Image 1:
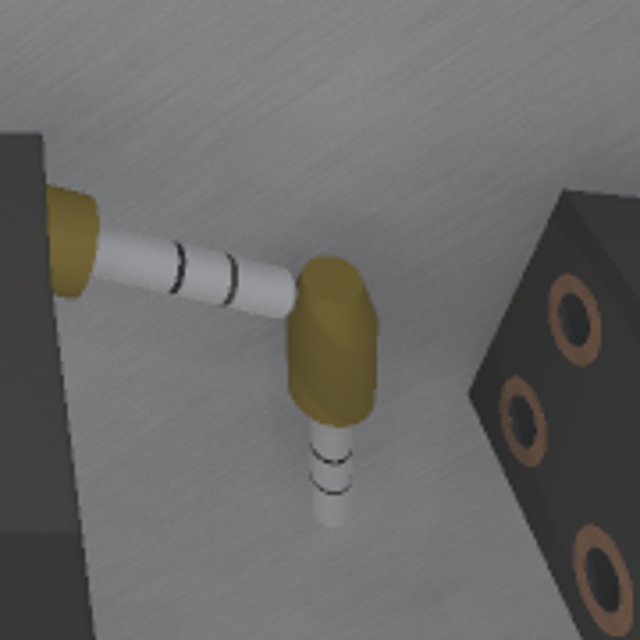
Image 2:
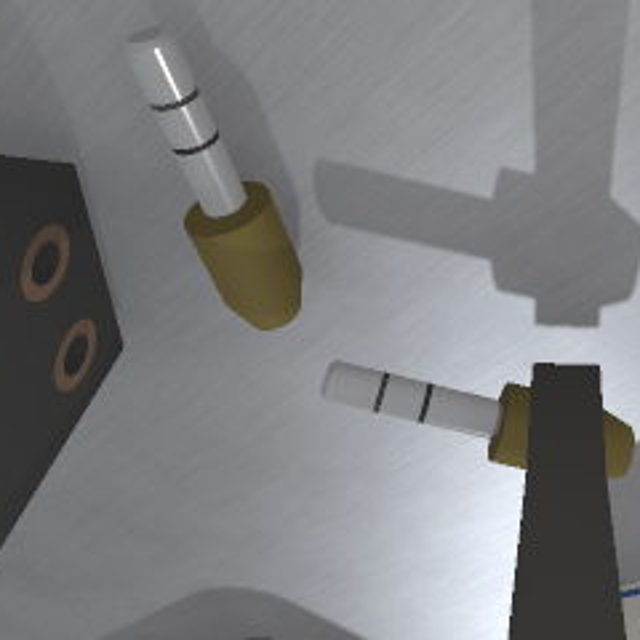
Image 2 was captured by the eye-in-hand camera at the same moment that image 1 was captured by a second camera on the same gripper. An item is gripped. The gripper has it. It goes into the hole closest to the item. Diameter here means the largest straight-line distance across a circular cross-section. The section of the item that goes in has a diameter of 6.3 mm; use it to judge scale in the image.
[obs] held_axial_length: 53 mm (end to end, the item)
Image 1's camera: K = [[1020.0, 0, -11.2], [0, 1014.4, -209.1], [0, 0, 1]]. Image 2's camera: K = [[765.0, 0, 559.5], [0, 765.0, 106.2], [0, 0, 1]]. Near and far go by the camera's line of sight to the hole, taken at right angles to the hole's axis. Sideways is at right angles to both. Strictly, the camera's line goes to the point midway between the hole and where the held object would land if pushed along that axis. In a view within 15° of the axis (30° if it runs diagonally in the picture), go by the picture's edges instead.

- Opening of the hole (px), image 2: [76, 354]
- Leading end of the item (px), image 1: [287, 294]

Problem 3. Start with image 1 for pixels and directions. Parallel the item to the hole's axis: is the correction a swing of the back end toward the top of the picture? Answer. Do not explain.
No
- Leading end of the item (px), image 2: [324, 378]
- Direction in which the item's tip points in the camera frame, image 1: [0.95, 0.29, 0.15]

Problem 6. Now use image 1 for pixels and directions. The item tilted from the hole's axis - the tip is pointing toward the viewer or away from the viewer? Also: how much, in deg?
Away, 9°

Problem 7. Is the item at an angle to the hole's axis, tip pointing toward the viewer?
No

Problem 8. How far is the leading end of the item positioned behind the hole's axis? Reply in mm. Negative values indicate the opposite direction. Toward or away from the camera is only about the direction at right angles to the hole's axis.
0.5
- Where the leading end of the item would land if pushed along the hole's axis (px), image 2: [75, 352]
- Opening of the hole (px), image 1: [574, 319]
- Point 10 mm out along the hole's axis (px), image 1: [503, 312]
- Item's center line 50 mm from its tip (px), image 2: [609, 447]
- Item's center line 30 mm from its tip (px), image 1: [80, 245]
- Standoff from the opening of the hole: 40.1 mm
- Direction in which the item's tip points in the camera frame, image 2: [-0.95, -0.29, -0.14]
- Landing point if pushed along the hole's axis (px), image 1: [572, 322]

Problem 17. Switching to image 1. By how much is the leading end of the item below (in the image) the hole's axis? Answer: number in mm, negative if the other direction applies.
0.4

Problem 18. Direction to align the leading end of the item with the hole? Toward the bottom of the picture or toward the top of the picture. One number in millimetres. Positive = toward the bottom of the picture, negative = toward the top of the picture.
-0.4

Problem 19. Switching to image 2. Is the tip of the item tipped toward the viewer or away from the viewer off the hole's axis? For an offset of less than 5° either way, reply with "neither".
Toward

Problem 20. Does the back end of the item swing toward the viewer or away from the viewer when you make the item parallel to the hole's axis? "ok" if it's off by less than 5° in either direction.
Toward

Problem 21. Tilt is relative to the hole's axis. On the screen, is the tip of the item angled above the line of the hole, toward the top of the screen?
Yes

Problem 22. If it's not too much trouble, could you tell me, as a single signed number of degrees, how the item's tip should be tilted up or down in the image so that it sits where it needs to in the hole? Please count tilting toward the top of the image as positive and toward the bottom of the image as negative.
-7°
